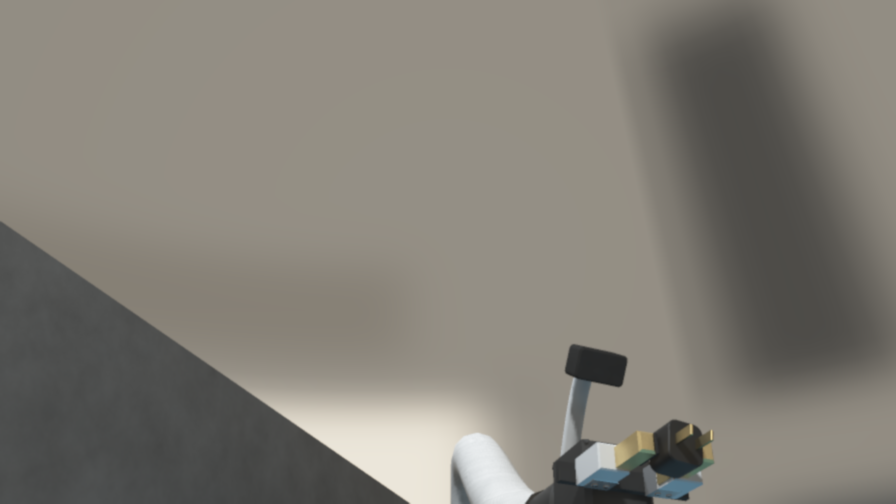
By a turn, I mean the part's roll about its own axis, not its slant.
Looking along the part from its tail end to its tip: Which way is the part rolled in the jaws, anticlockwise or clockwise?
Anticlockwise
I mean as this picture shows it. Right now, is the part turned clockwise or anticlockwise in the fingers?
Clockwise
